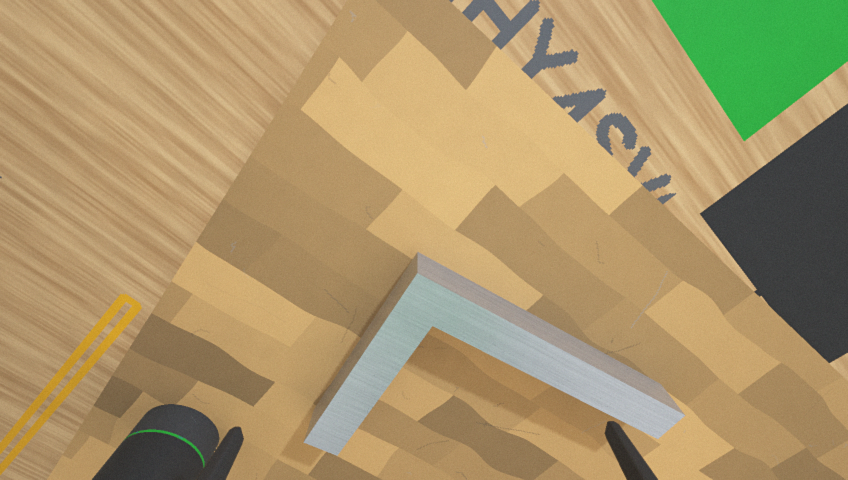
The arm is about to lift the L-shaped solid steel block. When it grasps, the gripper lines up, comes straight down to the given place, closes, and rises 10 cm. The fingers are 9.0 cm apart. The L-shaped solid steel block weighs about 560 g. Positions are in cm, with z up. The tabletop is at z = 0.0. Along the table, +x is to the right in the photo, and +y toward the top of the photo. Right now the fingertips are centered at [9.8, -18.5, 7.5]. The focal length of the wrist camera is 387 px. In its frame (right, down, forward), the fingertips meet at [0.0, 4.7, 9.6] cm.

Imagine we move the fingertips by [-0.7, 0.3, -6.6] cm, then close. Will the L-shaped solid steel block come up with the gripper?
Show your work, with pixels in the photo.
Open fingertips: [293, 288] and [517, 285]
Their height above the table: 1.0 cm
Way in: clear.
The fingers overlap it by 0.9 cm from their tips.
They meet a corner or a slope.
That's too steep for friction to hold.
Answer: No
